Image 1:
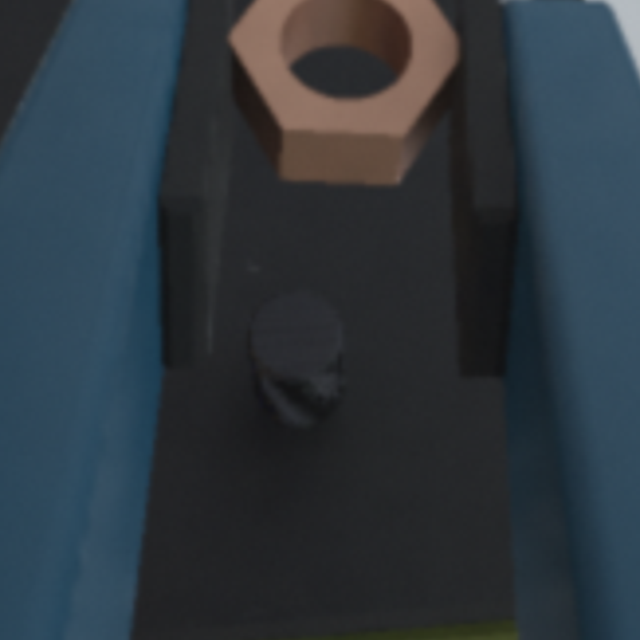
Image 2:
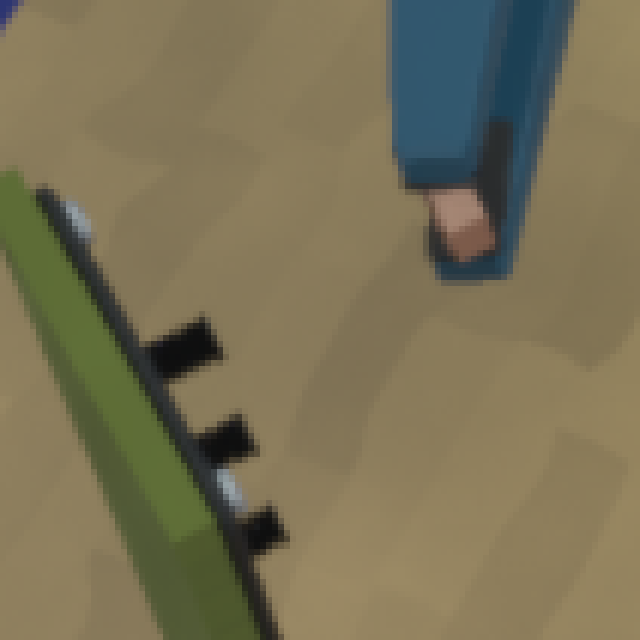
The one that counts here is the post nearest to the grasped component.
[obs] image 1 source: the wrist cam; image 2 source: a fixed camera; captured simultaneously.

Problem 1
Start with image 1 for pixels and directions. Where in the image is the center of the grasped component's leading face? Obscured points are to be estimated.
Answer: (340, 98)

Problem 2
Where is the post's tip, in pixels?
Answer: (295, 333)

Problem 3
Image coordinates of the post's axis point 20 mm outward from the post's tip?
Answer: (284, 195)

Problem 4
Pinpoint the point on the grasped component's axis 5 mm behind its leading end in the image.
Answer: (346, 44)

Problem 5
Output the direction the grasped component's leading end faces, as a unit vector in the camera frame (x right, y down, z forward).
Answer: [-0.07, 0.48, 0.87]

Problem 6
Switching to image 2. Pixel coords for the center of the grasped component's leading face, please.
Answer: (435, 220)

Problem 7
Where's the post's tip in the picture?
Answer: (214, 336)

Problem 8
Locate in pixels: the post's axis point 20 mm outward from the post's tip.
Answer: (371, 258)

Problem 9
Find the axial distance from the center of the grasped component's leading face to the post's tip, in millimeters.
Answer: 28.1

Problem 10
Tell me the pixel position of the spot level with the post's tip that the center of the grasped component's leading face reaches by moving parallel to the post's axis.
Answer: (214, 330)

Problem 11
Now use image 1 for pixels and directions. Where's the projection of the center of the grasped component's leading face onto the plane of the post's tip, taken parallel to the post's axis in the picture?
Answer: (343, 310)

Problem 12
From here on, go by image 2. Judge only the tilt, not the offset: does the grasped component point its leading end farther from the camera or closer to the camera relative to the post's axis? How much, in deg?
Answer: 5° farther

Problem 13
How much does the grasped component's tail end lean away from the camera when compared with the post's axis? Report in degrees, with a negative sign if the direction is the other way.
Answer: -5

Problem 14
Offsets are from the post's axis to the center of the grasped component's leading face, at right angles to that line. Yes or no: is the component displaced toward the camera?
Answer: Yes

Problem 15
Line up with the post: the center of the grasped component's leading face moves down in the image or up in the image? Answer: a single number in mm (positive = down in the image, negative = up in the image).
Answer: +0.6

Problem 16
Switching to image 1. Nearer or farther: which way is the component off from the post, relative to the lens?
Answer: Farther

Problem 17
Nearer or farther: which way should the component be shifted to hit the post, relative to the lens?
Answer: Nearer
